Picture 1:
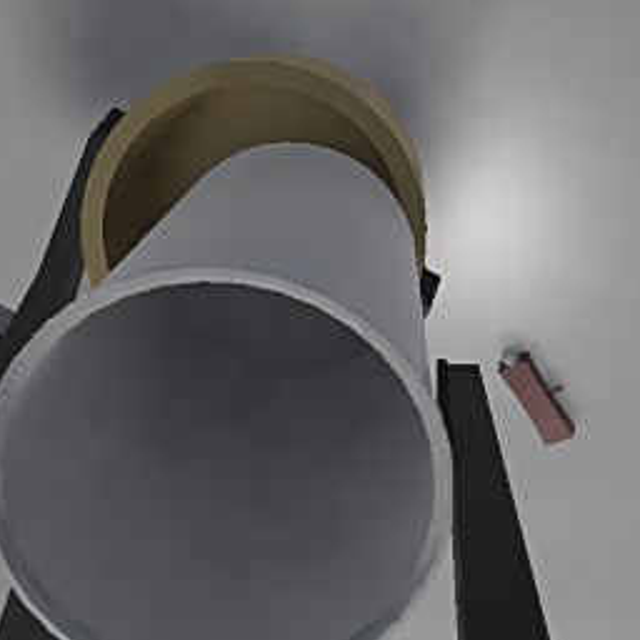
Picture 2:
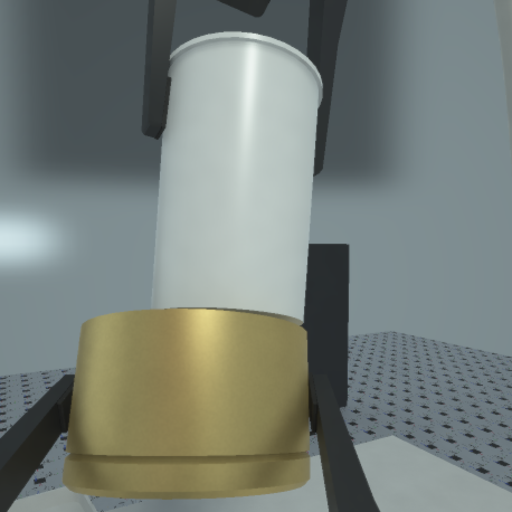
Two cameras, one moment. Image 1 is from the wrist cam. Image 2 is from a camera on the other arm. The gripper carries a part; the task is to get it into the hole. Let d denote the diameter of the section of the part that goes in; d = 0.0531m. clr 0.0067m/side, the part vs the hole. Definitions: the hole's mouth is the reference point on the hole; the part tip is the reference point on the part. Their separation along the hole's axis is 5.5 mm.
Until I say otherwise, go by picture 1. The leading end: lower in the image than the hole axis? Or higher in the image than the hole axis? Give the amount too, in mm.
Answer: 5.0 mm lower

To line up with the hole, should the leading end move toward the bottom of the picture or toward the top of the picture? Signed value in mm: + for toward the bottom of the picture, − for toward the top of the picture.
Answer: -5.0

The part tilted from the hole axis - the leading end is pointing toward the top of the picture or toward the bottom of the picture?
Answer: Up

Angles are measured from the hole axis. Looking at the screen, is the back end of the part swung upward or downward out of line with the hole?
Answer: downward
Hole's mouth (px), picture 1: (253, 234)
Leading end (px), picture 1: (292, 262)
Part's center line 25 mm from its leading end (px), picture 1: (278, 306)
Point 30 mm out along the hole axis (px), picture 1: (230, 267)
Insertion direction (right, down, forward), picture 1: [0.00, -0.15, 0.99]
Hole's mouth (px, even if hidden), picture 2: (197, 335)
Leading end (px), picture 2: (227, 319)
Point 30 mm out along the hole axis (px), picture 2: (201, 254)
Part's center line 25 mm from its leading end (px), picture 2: (232, 251)
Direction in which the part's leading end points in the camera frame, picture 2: [-0.05, 0.98, -0.22]
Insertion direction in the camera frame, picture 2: [0.00, 0.95, -0.30]
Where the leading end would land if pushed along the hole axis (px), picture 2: (227, 335)
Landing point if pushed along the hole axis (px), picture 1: (295, 257)
